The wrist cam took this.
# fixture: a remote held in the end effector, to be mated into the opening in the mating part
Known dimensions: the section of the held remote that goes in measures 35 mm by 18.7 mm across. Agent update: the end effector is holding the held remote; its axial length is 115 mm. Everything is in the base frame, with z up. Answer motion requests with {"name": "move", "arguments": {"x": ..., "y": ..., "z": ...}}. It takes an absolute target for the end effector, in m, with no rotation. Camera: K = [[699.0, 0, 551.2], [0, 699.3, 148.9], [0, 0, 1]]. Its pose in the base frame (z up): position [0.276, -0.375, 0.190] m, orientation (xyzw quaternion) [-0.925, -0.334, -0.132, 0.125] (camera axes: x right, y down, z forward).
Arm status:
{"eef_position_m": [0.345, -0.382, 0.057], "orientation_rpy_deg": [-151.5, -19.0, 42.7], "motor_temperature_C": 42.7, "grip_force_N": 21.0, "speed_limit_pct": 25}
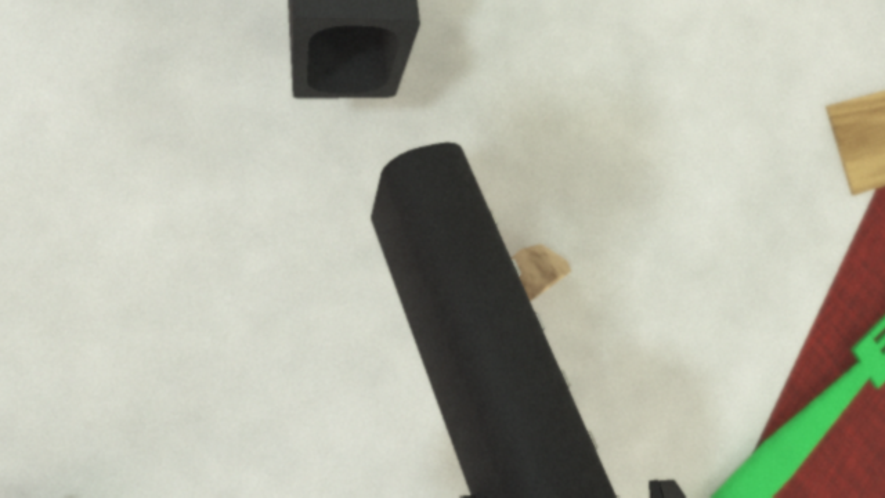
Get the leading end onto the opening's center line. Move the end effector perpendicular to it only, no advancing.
{"name": "move", "arguments": {"x": 0.336, "y": -0.390, "z": 0.057}}
